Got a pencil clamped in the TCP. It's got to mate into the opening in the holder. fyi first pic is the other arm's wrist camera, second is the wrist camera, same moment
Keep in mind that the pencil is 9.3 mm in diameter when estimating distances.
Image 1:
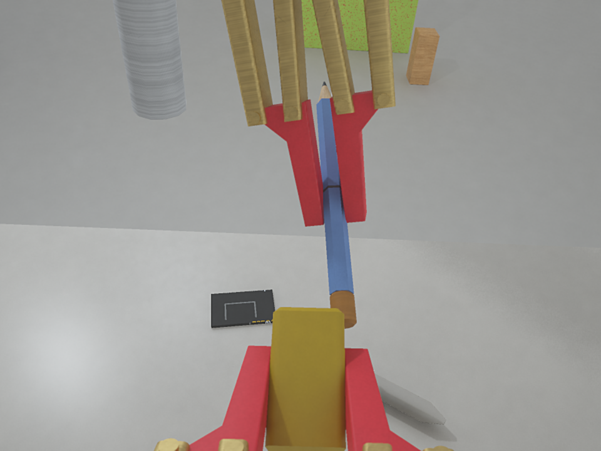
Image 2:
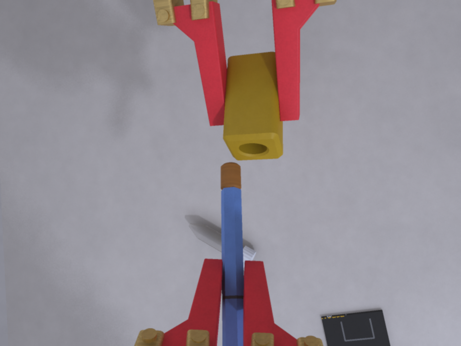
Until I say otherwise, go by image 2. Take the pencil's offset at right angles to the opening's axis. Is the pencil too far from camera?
Yes
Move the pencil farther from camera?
No
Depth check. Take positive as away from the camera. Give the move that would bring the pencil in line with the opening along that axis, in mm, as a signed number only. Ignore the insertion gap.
-15
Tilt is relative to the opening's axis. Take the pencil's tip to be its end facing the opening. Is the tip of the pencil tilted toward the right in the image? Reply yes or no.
no
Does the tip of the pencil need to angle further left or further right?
Further right
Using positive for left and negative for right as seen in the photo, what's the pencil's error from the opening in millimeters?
+10 mm
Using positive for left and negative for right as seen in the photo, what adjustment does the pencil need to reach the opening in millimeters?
-10 mm
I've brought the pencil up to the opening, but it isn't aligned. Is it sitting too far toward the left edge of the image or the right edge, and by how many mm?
The left edge, 10 mm
